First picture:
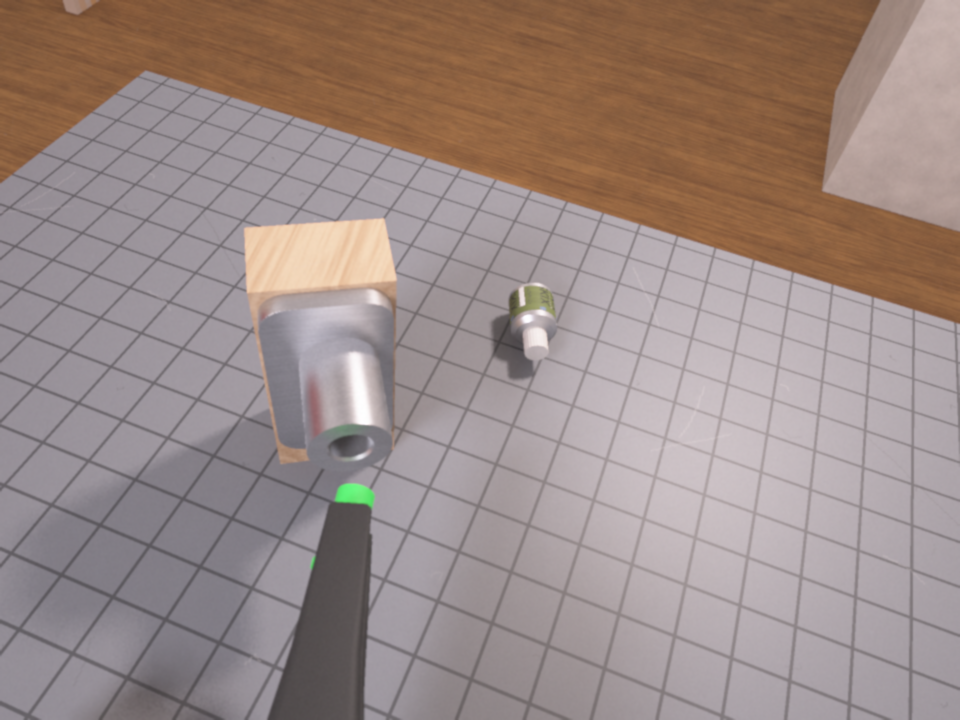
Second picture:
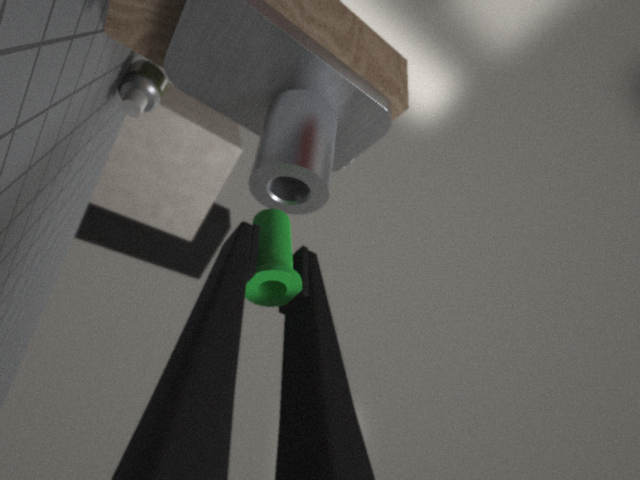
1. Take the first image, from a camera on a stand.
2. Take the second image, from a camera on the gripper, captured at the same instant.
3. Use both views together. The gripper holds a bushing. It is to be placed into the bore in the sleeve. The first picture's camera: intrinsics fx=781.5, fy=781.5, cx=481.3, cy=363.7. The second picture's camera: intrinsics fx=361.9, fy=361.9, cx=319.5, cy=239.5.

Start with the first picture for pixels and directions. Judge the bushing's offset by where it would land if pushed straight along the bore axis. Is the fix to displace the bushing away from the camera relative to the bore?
No
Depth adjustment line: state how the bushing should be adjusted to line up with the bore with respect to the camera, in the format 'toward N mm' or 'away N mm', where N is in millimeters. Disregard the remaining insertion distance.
toward 3.8 mm
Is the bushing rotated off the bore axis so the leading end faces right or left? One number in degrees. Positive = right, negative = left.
18
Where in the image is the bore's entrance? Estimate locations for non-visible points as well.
[350, 448]
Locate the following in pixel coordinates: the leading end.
[356, 493]
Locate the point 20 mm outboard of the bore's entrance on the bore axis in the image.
[357, 503]
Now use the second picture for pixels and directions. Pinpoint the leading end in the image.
[271, 222]
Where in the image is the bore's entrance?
[288, 191]
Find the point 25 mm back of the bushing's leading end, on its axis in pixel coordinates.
[272, 286]
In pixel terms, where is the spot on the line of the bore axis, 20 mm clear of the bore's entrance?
[279, 241]
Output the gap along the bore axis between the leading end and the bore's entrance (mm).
14.7 mm
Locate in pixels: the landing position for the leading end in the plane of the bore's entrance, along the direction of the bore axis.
[279, 186]
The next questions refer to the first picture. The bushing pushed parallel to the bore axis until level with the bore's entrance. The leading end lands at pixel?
[351, 454]
